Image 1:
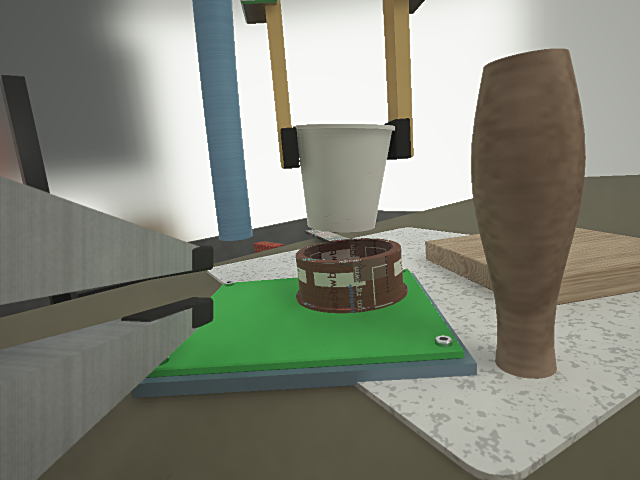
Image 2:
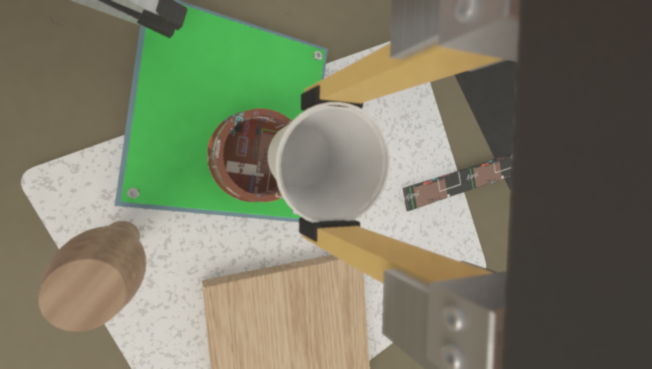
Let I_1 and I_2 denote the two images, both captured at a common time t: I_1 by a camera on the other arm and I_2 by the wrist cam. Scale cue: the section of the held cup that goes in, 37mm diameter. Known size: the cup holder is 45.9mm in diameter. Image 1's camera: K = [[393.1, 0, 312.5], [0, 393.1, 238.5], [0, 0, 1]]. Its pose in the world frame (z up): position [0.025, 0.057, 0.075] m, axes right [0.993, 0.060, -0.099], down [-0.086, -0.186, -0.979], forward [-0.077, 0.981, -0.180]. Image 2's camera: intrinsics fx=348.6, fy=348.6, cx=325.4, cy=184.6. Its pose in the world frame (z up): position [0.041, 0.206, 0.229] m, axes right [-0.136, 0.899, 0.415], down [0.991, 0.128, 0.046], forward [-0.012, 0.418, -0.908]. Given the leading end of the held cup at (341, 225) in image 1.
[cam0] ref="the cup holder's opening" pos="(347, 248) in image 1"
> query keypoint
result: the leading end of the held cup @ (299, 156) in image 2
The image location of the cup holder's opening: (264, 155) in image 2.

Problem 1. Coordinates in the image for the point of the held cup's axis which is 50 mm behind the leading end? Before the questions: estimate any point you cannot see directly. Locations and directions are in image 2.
(334, 164)

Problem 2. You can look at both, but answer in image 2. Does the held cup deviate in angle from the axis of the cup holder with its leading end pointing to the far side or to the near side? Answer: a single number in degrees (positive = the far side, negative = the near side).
3

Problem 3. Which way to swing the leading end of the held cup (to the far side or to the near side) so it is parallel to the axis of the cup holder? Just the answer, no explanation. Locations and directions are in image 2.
Near side

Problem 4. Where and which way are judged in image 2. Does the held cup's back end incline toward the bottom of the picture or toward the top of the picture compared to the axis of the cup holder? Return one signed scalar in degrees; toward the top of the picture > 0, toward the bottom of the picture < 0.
-6

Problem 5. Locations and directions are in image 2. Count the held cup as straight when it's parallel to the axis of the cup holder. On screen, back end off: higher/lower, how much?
Lower, 6°

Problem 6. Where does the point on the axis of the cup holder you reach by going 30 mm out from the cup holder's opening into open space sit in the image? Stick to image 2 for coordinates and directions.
(279, 153)

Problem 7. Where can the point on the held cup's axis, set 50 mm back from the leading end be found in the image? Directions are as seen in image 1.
(343, 132)

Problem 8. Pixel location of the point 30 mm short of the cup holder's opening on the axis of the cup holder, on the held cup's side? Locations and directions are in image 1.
(342, 190)

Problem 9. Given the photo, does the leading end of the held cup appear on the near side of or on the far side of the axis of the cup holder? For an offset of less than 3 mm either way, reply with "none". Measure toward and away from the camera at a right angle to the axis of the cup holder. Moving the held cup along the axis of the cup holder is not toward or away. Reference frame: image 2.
Far side

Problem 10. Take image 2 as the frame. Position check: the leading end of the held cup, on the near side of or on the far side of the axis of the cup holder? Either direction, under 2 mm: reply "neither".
Far side

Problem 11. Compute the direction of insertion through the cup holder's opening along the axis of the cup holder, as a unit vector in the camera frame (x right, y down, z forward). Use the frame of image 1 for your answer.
[0.10, 0.98, 0.18]

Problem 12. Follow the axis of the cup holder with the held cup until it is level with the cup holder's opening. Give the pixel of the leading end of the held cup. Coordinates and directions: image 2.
(294, 156)

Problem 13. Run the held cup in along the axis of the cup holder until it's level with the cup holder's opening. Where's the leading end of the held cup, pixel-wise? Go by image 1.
(342, 242)

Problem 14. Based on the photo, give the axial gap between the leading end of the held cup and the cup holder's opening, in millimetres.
9 mm

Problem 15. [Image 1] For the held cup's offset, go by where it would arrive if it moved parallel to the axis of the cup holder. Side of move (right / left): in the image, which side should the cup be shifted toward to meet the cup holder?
Right

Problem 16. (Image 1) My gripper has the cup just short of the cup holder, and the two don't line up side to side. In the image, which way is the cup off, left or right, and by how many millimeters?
Left, 2 mm

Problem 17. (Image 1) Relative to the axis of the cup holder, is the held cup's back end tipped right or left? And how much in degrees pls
Right, 6°

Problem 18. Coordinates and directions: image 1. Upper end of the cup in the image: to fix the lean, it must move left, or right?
left
